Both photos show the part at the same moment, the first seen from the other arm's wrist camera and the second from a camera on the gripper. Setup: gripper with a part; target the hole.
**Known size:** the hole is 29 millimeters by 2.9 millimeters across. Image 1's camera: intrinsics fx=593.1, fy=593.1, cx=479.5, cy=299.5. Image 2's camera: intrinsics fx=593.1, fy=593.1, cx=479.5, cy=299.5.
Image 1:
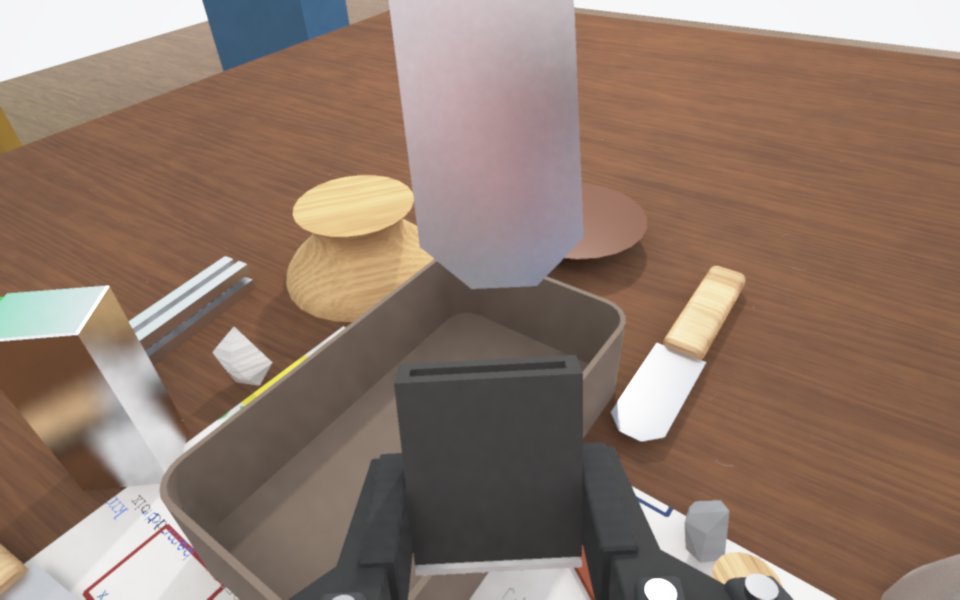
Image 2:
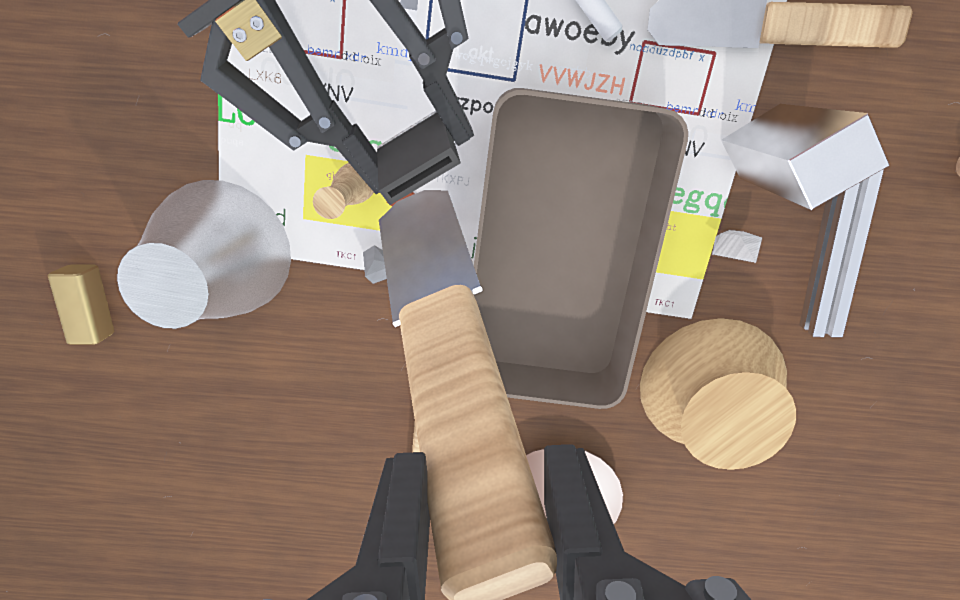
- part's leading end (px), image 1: [504, 286]
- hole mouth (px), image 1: [487, 368]
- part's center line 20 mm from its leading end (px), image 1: [494, 169]
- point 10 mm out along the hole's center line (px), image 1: [485, 318]
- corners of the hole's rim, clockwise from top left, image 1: [410, 369], [564, 361], [567, 368], [409, 376]
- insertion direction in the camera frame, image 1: [0.05, 0.94, 0.34]
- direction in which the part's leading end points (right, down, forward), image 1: [0.09, 0.95, 0.30]
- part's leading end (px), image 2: [411, 196]
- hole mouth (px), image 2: [419, 177]
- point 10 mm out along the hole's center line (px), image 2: [421, 188]
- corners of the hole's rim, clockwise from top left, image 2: [387, 192], [448, 155], [452, 161], [391, 197]
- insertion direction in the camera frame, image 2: [-0.15, -0.61, 0.78]
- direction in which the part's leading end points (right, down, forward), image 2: [-0.20, -0.61, 0.77]
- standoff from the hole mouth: 16.7 mm
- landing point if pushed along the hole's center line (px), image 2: [408, 176]
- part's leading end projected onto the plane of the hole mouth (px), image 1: [507, 373]
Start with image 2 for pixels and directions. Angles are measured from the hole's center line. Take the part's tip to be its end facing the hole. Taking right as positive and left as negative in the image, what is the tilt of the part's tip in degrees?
-3°
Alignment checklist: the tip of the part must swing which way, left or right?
right
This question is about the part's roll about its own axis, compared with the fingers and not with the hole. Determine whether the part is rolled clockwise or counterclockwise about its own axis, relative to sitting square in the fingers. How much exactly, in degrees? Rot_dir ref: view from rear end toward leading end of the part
18 deg counterclockwise
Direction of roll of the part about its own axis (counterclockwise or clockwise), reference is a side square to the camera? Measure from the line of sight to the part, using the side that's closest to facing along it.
counterclockwise
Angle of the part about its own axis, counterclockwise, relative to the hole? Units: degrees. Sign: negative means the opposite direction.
-9
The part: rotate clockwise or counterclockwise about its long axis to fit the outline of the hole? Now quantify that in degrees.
9 deg counterclockwise
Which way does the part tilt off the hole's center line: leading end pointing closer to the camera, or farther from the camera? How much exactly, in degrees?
1 deg closer
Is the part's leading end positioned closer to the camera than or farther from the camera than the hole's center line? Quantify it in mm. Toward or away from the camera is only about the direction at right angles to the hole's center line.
0.7 mm closer
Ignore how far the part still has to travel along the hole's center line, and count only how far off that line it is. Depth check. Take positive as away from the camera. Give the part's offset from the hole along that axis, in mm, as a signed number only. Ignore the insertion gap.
-0.7
